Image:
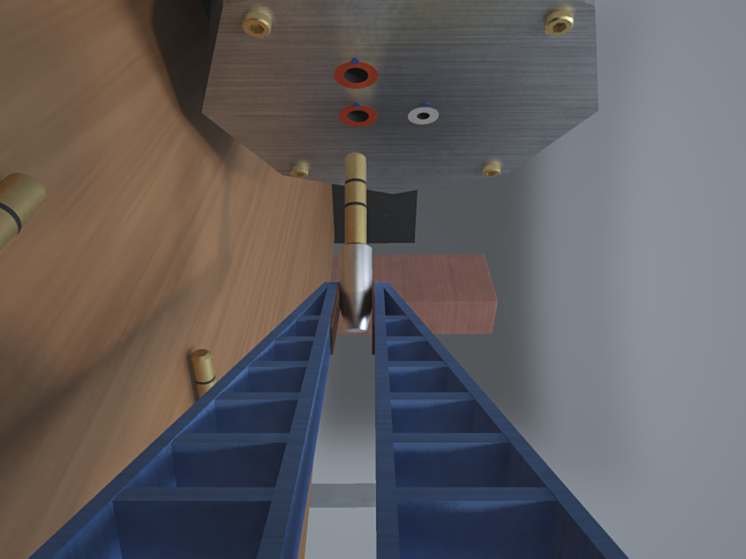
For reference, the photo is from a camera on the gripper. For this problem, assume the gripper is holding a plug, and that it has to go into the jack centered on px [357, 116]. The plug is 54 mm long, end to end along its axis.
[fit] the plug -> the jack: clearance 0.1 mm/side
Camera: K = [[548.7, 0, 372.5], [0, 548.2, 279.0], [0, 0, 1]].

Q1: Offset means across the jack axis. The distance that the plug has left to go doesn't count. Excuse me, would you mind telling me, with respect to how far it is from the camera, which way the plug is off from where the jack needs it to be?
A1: Too far from the camera
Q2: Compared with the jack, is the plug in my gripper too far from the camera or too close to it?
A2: It's too far from the camera.
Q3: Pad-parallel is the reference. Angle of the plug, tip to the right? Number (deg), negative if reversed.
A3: -1
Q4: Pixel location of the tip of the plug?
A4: (355, 155)
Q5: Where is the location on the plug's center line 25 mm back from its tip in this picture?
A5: (355, 232)
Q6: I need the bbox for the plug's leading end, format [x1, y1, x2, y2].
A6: [348, 152, 362, 159]
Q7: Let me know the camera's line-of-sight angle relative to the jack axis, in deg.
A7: 58°
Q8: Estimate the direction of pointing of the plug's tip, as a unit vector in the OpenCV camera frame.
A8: [-0.01, -0.96, 0.26]
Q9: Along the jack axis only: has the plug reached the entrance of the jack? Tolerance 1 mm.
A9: no
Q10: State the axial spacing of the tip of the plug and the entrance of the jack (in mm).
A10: 9.1 mm
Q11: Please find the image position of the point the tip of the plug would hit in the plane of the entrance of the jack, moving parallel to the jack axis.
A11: (355, 129)
